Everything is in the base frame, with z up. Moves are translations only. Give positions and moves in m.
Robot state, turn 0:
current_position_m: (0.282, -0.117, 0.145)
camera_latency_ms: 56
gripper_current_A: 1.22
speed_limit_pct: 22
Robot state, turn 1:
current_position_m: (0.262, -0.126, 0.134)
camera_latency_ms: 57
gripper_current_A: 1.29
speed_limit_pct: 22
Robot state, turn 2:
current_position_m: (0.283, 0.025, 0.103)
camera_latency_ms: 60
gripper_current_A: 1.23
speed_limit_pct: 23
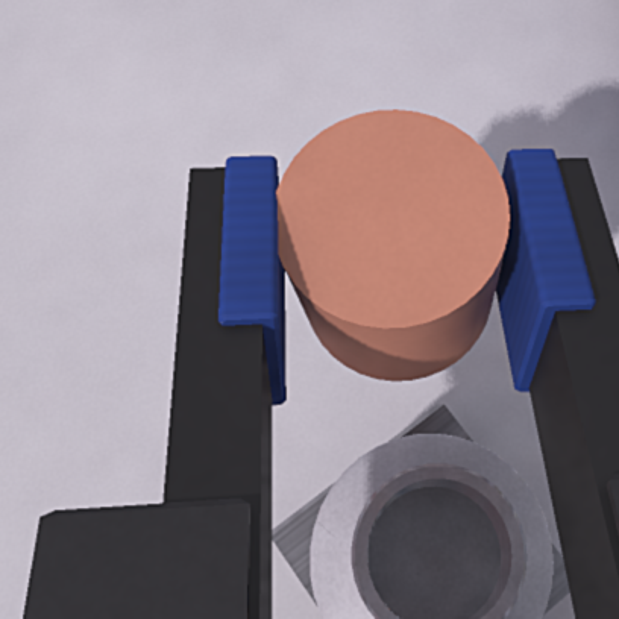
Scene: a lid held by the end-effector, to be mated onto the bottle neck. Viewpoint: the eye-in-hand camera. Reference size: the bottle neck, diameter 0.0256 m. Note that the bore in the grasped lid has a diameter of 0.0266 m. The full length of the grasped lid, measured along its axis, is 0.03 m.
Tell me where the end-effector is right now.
(0.283, 0.025, 0.103)
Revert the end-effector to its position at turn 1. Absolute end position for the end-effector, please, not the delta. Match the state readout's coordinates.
(0.262, -0.126, 0.134)
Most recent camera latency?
60 ms
